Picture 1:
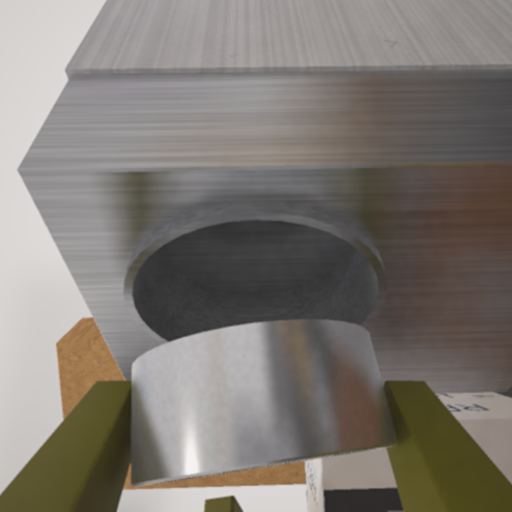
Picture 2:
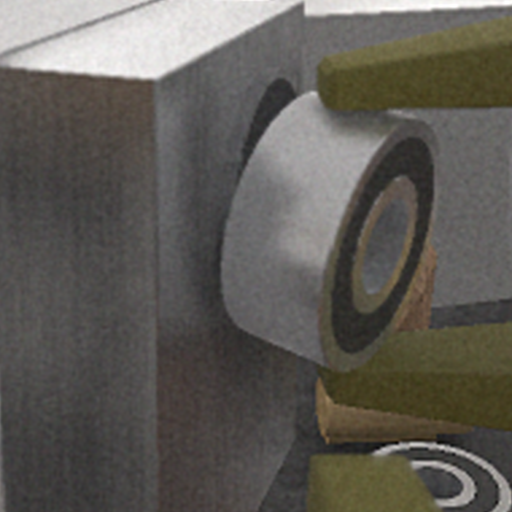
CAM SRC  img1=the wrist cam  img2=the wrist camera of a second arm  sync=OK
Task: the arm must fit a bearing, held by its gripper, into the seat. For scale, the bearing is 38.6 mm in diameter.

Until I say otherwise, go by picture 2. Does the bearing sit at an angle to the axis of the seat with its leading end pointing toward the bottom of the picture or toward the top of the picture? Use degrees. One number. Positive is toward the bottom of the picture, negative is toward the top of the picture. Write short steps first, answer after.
Leading end at (291, 212)
10 mm back along its center line: (350, 233)
If it were straight, that would be at (356, 221)
The difference has a component of 12.6 px toward the bottom of the picture
At about 6.73 px/mm, that's 12.6 / 6.73 = 1.9 mm
Its back end leans asin(1.9 / 10) = 11° that way, so its leading end points toward the top of the picture
So: -11

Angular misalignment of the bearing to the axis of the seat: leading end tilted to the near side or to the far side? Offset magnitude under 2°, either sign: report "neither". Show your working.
If it were straight, the bearing would be seen about 76° from end-on
It's seen about 65° from end-on
Its back end leans 76 - 65 = 11° to the near side, so its leading end points to the far side
So: far side

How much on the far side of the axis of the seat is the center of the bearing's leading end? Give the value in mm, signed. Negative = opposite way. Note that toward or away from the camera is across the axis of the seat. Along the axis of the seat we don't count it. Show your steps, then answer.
Picture 2: leading end at (291, 212), seat at (272, 196)
Picture 1: leading end at (253, 357), seat at (256, 304)
Let g be the gap along the axis, d the offset away from picture 2's camera, and s the offset downward in picture 2
s ≈ 2.1 mm
In picture 2 it looks 3.1 mm out along the axis: 0.96 g + 0.26 d = 3.1
In picture 1 it looks 8.7 mm out along the axis: 0.83 g - 0.52 d + 0.19 s = 8.7
Solving: g = 5.3 mm, d = -7.5 mm
So: -7.5

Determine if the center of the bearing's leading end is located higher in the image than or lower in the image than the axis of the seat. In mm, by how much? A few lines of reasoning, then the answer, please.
Leading end at (291, 212), seat at (272, 196)
Gap along the axis ≈ 5.3 mm
Pushed straight in, it lands at (258, 208)
Its miss has a component of 13.0 px toward the bottom of the picture
Scale that way ≈ 6.3 px/mm
Offset = 13.0 / 6.3 = 2.1 mm
So: 2.1 mm lower
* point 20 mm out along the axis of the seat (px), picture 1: (259, 435)
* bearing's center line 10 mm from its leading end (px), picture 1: (261, 423)
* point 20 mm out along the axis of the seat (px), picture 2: (397, 212)
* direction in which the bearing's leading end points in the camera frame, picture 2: [-0.78, -0.23, 0.58]
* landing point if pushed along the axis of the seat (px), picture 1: (252, 329)
